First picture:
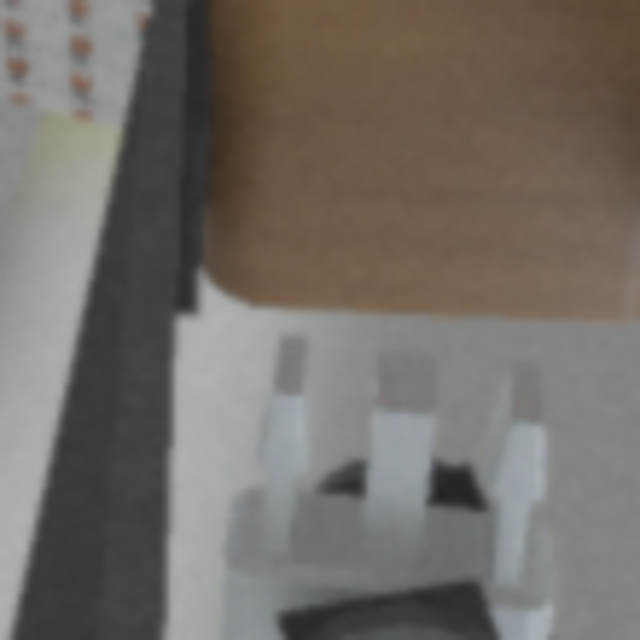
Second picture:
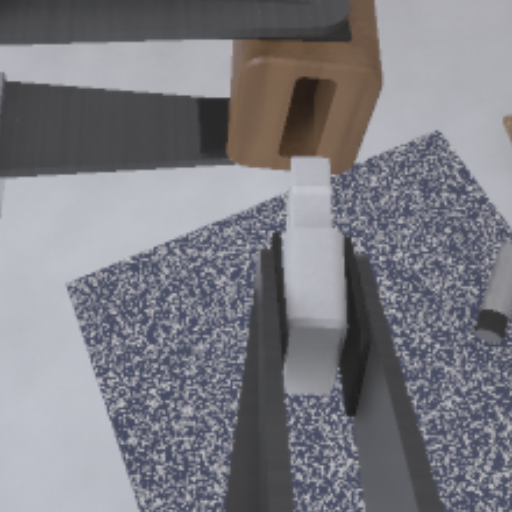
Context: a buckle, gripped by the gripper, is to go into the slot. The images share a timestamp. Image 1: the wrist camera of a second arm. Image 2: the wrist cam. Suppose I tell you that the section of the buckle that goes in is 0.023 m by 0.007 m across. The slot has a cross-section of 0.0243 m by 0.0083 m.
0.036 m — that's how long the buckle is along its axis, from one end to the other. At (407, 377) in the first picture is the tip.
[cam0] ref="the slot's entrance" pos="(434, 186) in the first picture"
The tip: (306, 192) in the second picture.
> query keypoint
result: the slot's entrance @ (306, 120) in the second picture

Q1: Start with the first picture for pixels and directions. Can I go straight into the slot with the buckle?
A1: Not yet. Twist the buckle 6.5° clockwise, as seen from its tail end. Then slide it straight in.
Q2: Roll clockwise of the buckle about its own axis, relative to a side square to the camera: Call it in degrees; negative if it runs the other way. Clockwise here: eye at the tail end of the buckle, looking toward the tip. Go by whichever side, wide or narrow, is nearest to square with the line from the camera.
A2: 2.2
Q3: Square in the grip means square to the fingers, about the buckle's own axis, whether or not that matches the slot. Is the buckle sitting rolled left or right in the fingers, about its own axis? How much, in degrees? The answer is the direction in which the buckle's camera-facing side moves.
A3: 3.3° left
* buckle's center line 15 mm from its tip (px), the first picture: (392, 517)
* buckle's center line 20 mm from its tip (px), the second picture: (308, 279)
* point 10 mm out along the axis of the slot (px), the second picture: (307, 157)
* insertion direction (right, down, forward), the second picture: [0.07, -0.80, 0.60]
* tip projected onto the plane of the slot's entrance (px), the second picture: (304, 122)
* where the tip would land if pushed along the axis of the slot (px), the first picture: (427, 187)
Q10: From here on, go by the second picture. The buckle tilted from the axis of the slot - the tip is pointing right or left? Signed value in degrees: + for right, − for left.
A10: 0.1
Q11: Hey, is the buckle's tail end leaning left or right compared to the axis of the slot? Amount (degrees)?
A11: 0.1° left
